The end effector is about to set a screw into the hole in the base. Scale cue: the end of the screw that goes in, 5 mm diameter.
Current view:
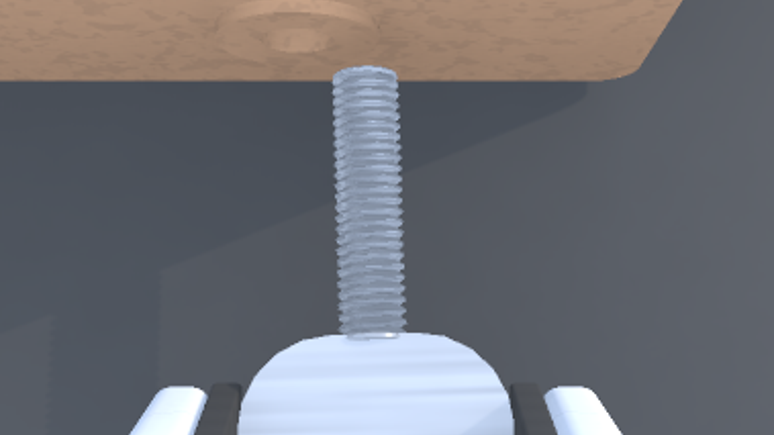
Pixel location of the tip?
(365, 75)

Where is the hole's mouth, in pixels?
(297, 40)

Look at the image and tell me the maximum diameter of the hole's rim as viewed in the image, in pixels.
73 px

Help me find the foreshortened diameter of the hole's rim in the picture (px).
24 px

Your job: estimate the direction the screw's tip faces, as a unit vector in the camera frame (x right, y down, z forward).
[-0.03, -0.97, 0.24]

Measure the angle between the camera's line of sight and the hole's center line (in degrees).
71 degrees

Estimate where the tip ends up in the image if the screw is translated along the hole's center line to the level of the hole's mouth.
(365, 41)

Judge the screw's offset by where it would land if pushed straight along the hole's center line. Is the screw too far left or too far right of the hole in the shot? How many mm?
Right, 5 mm

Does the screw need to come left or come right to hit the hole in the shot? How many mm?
Left, 5 mm

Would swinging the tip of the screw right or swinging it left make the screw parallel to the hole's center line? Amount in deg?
Right, 2 degrees

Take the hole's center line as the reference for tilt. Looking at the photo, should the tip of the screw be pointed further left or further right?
It should be pointed further right.
